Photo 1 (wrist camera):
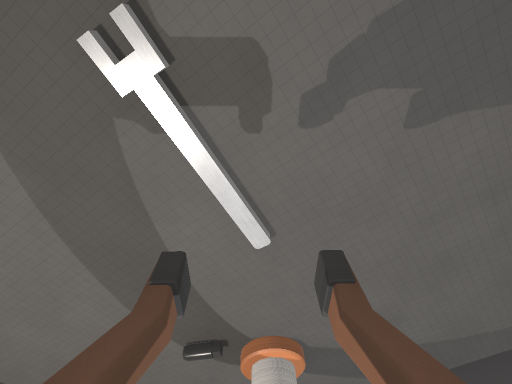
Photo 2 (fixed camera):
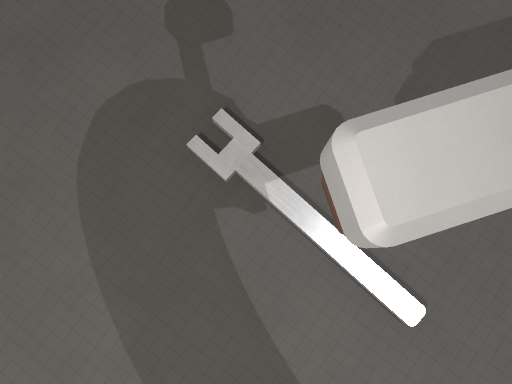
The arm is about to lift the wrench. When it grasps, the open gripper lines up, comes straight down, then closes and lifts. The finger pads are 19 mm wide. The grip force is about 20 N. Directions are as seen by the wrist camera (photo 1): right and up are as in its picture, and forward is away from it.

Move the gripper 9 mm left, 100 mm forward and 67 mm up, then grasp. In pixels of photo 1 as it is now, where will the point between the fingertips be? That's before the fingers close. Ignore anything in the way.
(242, 152)

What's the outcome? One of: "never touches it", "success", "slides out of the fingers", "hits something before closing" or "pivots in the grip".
hits something before closing

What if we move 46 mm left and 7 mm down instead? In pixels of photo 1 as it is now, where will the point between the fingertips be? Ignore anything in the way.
(151, 284)

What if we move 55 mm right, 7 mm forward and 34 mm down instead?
(368, 334)
